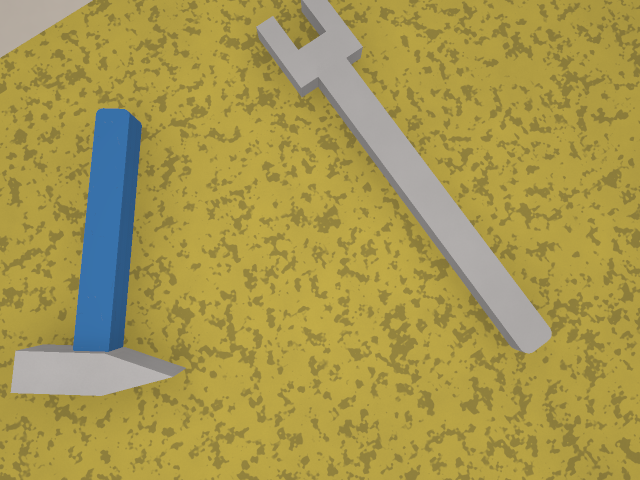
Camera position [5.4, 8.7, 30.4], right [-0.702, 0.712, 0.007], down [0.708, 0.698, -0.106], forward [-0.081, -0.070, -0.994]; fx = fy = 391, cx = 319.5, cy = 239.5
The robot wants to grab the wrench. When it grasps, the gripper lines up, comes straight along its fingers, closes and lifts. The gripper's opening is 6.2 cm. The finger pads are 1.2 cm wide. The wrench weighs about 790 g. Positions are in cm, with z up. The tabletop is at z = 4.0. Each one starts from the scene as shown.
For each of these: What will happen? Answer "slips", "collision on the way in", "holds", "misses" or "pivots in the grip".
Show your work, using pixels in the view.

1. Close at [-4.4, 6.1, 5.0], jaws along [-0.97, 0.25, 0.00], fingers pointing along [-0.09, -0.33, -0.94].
Open fingertips: [352, 173] and [430, 127]
Their height above the table: 1.0 cm
Way in: clear.
The fingers overlap it by 0.6 cm from their tips.
Width at the pads: 2.3 cm
Once gripped, the pads press on it about 5° from head-on.
Weight: about 790 g
Center of mass: [394, 156]
The pads can hold that.
Answer: holds

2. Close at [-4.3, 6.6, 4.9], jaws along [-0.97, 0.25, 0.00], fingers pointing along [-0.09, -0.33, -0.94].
Open fingertips: [356, 179] and [435, 133]
Their height above the table: 0.9 cm
Way in: clear.
The fingers overlap it by 0.7 cm from their tips.
Width at the pads: 2.3 cm
Once gripped, the pads press on it about 5° from head-on.
Weight: about 790 g
Center of mass: [394, 156]
The pads can hold that.
Answer: holds

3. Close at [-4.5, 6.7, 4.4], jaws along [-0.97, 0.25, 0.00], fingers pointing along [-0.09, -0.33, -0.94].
Open fingertips: [359, 180] and [436, 135]
Their height above the table: 0.4 cm
Way in: clear.
The fingers overlap it by 1.2 cm from their tips.
Width at the pads: 2.4 cm
Once gripped, the pads press on it about 5° from head-on.
Weight: about 790 g
Center of mass: [394, 156]
The pads can hold that.
Answer: holds

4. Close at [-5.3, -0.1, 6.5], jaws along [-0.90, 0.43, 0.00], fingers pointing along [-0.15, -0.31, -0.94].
Open fingertips: [291, 82] and [381, 51]
Their height above the table: 2.5 cm
Way in: clear.
Between the pads: nothing. They close 1.0 cm short of it.
Answer: misses

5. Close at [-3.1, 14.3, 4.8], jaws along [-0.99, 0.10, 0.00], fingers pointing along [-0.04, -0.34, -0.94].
Open fingertips: [433, 280] and [503, 221]
Their height above the table: 0.8 cm
Way in: clear.
The fingers overlap it by 0.8 cm from their tips.
Width at the pads: 2.4 cm
Once gripped, the pads press on it head-on.
Weight: about 790 g
Center of mass: [394, 156]
That's more twist than the pads can resist.
Answer: pivots in the grip

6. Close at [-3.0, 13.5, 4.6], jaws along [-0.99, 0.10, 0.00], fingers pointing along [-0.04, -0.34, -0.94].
Open fingertips: [422, 273] and [492, 214]
Their height above the table: 0.6 cm
Way in: clear.
The fingers overlap it by 1.0 cm from their tips.
Width at the pads: 2.4 cm
Once gripped, the pads press on it about 5° from head-on.
Weight: about 790 g
Center of mass: [394, 156]
That's more twist than the pads can resist.
Answer: pivots in the grip
